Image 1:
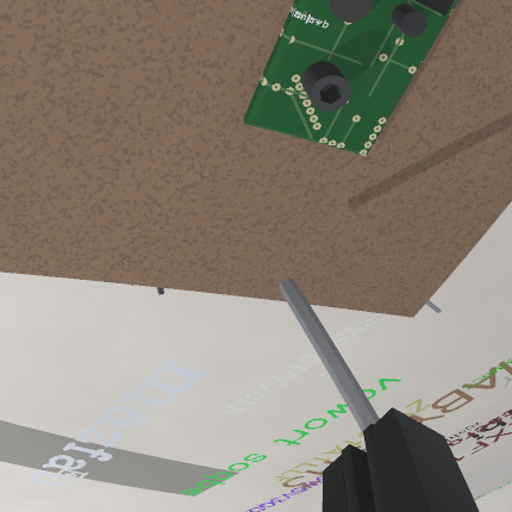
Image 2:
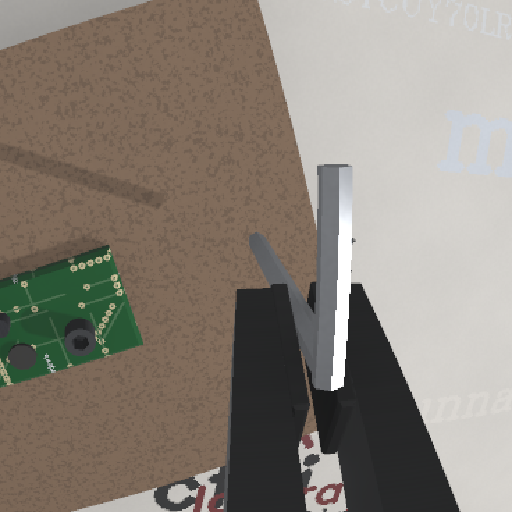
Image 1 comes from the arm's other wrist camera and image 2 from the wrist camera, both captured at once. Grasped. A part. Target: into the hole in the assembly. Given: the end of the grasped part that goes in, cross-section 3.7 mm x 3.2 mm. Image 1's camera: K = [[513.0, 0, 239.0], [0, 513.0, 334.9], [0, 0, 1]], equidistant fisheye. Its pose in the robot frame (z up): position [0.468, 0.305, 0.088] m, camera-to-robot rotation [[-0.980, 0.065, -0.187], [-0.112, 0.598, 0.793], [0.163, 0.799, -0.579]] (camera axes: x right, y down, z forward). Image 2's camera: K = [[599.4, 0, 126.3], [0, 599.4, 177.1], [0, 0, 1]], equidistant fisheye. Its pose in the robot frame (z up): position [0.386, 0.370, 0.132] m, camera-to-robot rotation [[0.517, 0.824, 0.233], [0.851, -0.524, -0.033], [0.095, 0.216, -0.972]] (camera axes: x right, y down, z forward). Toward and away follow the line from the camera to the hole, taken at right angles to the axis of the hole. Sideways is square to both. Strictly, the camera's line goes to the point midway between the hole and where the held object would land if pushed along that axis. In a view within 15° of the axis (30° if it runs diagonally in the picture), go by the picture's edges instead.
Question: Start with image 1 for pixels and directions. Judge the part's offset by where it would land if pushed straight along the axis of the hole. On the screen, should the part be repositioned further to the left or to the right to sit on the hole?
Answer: It should be repositioned further to the right.

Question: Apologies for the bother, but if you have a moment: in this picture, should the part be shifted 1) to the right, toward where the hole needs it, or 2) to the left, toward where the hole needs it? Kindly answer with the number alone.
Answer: 1

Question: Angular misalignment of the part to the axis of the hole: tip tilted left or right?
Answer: Left

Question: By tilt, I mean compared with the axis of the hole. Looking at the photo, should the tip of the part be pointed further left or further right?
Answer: It should be pointed further right.

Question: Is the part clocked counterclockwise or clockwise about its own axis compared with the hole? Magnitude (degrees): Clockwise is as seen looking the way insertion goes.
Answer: 15° clockwise

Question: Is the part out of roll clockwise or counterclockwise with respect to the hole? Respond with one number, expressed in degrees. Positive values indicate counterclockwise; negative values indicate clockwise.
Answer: -15

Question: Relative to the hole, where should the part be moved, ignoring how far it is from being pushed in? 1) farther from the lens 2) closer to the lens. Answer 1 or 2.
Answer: 2

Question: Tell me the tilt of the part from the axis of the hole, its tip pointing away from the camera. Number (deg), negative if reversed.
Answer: 0
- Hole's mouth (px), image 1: (331, 93)
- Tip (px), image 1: (286, 283)
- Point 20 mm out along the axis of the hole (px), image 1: (377, 166)
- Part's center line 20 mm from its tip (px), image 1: (329, 354)
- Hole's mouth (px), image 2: (80, 342)
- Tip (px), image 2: (256, 240)
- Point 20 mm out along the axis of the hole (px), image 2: (83, 393)
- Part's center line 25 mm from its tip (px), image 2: (275, 273)
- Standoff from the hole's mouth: 1 mm
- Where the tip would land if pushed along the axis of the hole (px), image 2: (254, 237)
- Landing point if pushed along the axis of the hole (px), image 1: (284, 278)

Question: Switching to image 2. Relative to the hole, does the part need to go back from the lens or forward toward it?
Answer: Back from the lens, 8 mm.
